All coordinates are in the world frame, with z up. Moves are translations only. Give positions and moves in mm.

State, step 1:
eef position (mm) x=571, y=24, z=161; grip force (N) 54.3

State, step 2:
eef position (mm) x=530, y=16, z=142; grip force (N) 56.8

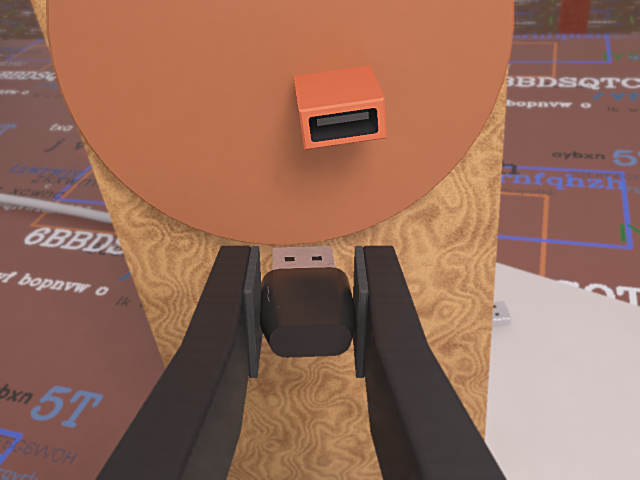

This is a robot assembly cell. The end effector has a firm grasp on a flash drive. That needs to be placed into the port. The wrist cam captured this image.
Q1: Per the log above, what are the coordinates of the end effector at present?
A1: x=530, y=16, z=142
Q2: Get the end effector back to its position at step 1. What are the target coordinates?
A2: x=571, y=24, z=161
